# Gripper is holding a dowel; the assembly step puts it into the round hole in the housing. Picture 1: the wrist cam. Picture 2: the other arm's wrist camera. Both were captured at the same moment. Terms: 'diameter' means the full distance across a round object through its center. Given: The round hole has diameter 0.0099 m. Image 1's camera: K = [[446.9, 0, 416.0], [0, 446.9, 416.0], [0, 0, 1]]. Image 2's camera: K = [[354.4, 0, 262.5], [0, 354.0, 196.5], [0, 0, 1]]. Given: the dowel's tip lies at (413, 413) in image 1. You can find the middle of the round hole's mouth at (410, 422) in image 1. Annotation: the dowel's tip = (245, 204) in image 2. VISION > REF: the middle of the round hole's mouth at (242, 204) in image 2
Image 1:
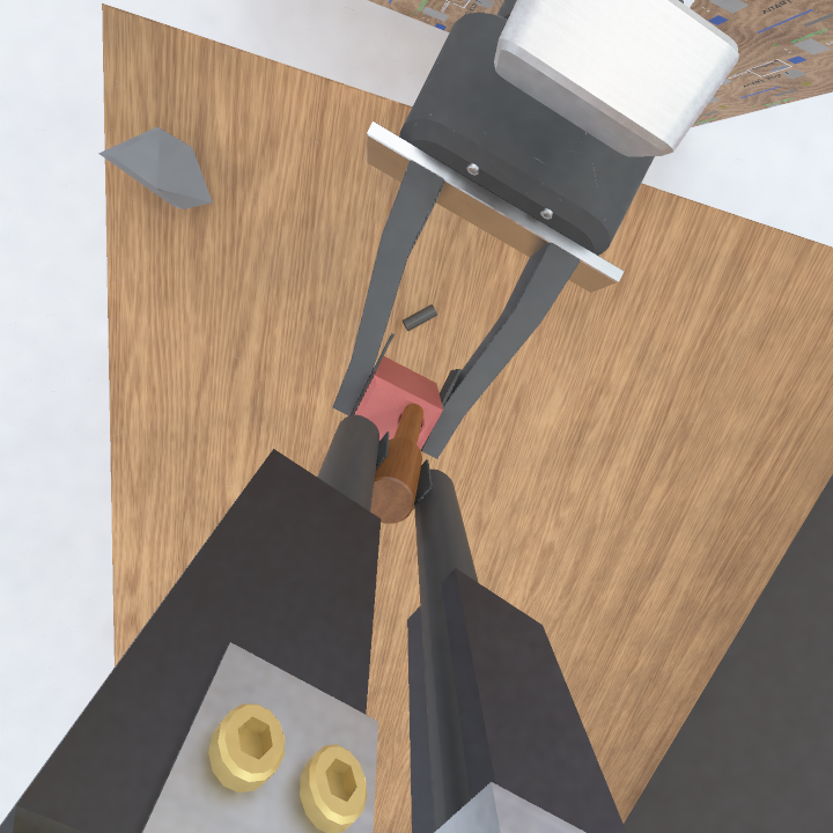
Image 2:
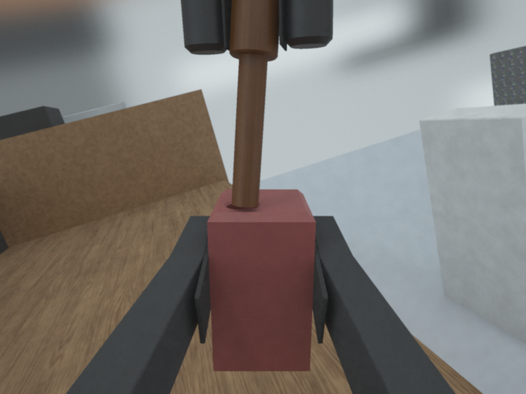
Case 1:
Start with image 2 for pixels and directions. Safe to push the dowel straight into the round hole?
No. Tilt the dowel's tail end 4° to the left and 5° nearer to the camera, pivoting on its tip. Move the dowel 0.8 mm to the left and 4.4 mm further from the camera. Then slide it straight in.
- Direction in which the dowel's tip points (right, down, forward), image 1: [0.09, -0.33, 0.94]
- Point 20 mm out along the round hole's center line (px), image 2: (241, 139)
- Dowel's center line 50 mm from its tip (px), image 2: (255, 25)
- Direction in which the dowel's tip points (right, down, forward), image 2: [-0.06, 0.98, 0.17]
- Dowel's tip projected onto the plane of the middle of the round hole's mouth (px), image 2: (245, 208)
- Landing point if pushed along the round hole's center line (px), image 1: (413, 412)

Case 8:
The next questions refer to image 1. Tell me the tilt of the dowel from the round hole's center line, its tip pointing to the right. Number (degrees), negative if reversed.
6

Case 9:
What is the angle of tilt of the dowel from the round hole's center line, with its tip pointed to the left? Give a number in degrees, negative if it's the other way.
-6
